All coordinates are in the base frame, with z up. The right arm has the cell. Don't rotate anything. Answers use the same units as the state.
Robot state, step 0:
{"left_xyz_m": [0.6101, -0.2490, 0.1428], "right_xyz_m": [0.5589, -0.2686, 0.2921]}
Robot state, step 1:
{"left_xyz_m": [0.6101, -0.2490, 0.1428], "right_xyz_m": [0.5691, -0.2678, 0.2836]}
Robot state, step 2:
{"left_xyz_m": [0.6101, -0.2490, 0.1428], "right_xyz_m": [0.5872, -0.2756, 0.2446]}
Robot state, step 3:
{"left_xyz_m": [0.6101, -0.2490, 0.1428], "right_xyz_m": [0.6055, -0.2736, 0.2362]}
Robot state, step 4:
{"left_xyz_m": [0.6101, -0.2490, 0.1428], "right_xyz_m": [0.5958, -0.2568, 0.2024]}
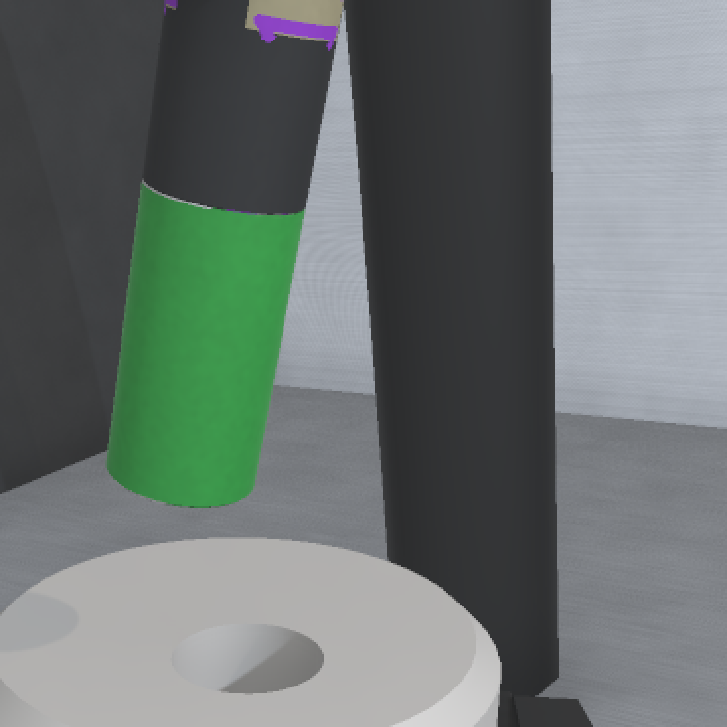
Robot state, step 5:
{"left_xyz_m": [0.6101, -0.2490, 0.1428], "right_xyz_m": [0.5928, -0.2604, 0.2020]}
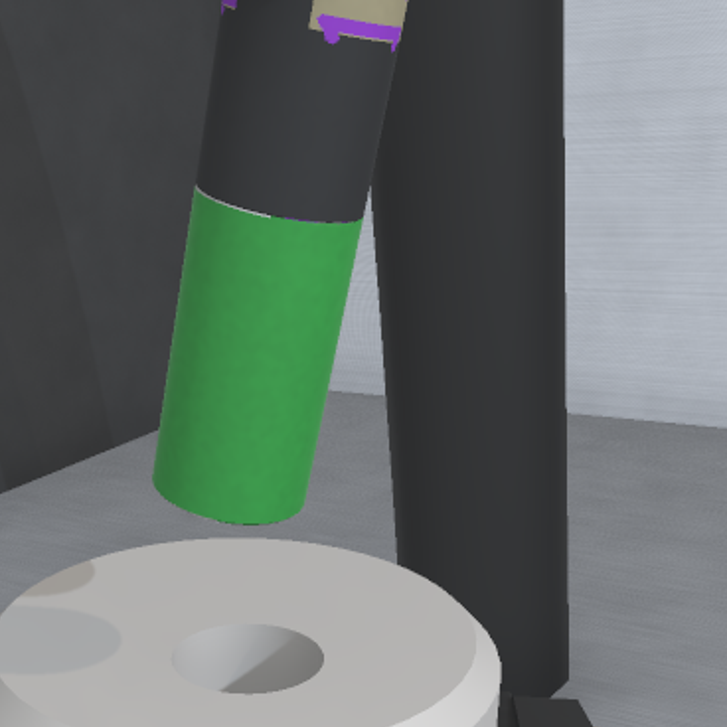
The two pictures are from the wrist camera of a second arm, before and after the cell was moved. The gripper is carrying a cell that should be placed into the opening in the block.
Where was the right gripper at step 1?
[0.5691, -0.2678, 0.2836]
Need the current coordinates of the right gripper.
[0.5928, -0.2604, 0.2020]
